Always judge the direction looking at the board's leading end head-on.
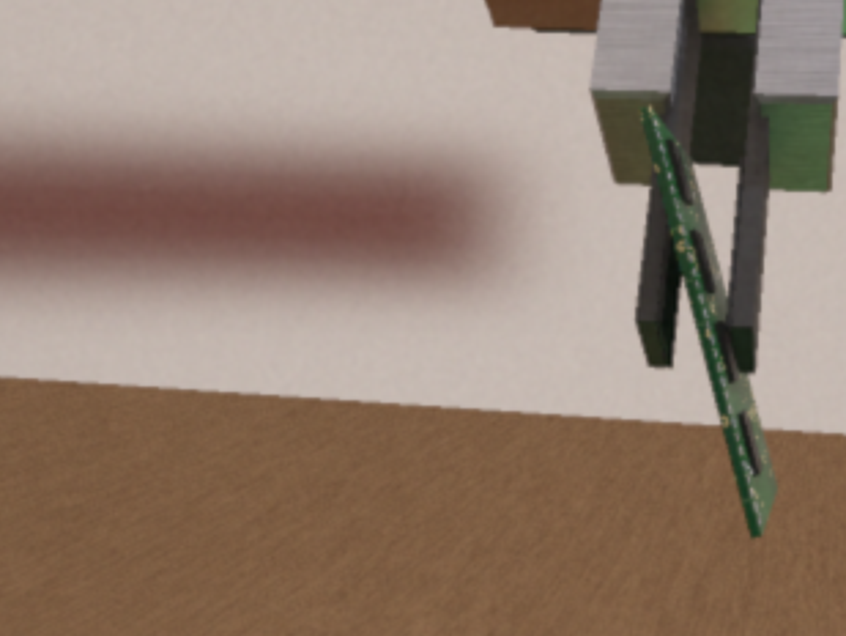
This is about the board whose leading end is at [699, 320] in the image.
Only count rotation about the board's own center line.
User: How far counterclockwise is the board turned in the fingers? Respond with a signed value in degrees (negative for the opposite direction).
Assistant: +18
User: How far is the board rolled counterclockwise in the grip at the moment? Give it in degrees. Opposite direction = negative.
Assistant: +18
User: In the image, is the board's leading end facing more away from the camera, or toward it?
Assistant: Toward
